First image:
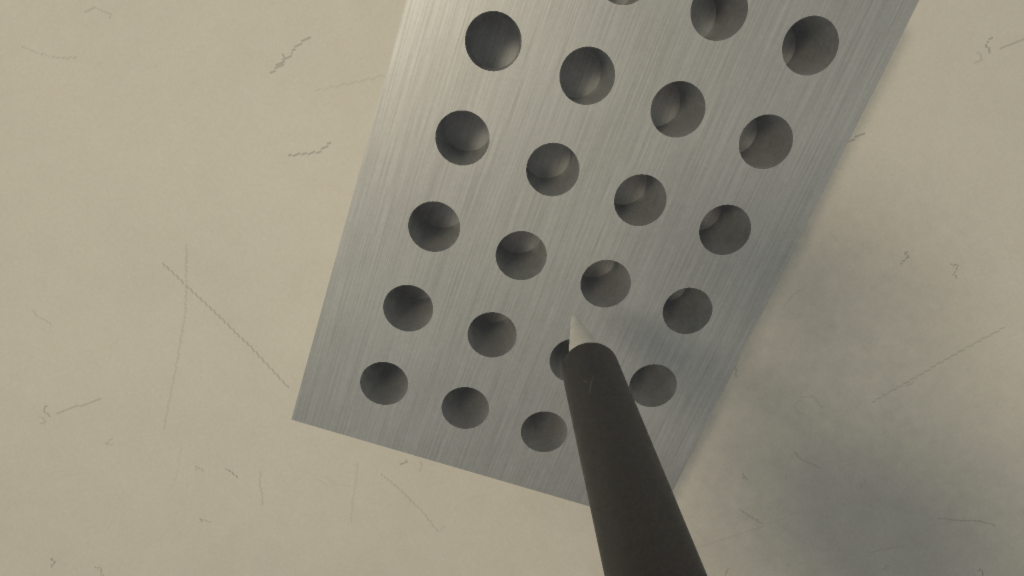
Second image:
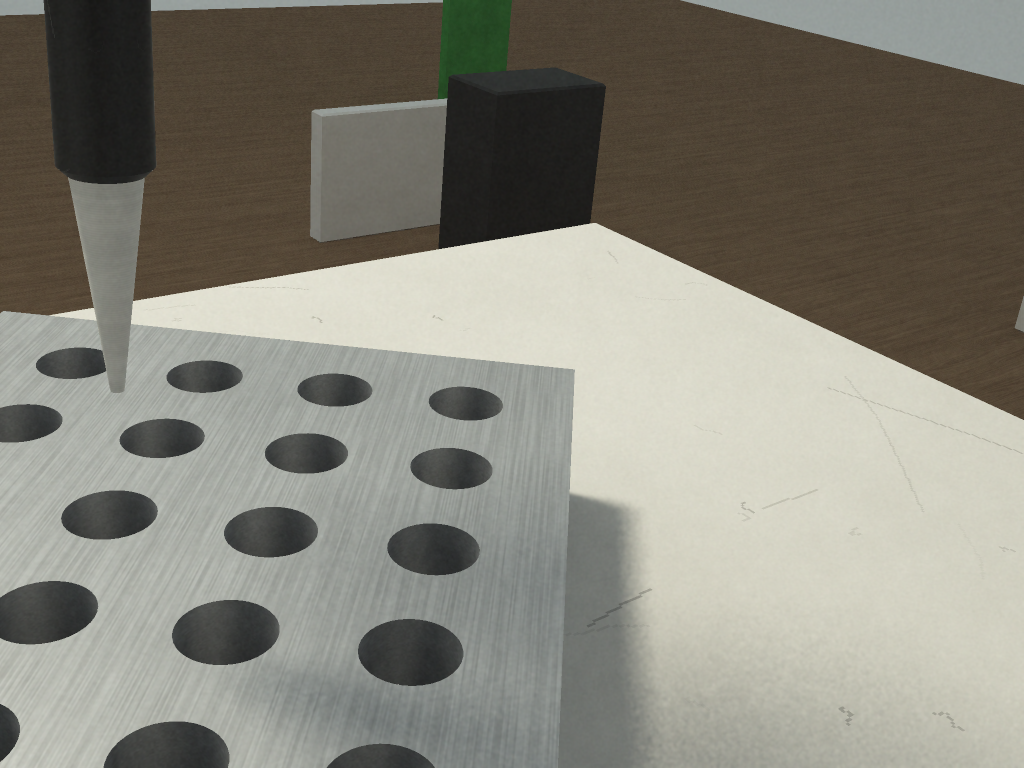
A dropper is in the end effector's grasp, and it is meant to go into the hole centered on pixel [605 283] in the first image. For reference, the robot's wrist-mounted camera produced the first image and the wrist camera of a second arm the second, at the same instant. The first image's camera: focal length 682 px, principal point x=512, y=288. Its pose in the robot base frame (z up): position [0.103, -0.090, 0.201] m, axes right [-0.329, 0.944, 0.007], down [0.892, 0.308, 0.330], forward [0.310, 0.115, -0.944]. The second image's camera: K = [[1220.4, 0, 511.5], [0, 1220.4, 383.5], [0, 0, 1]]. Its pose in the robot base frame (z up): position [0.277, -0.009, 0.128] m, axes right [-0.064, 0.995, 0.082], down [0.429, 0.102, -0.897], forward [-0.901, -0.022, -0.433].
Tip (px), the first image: x=574, y=318
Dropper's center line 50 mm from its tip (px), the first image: x=609, y=432
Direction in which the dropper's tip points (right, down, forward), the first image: [-0.02, -0.30, 0.95]
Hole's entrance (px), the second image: x=226, y=631
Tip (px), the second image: x=117, y=390
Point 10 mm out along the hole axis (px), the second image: x=224, y=566
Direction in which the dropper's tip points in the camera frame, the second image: [-0.08, 0.91, 0.40]
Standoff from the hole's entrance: 0.0337 m
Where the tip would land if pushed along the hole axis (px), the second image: x=132, y=623
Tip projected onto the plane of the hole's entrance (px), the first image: x=562, y=271
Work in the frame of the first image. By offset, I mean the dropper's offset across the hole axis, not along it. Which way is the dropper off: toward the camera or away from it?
Toward the camera, 7.2 mm.
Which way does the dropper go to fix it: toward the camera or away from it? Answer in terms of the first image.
Away from the camera, 7.2 mm.
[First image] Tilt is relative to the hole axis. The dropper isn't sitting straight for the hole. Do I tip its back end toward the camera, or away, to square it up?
Away
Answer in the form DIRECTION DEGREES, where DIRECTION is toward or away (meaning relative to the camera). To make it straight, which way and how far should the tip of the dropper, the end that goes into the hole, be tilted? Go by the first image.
toward 1.6
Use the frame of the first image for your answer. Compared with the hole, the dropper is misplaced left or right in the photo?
Left
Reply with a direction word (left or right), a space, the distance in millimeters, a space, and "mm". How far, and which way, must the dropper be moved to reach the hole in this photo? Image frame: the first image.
right 9.8 mm
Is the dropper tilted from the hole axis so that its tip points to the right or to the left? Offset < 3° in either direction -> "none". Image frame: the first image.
none
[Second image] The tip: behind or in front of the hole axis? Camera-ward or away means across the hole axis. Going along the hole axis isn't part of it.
Behind
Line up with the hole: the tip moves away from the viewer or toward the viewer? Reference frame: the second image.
Toward
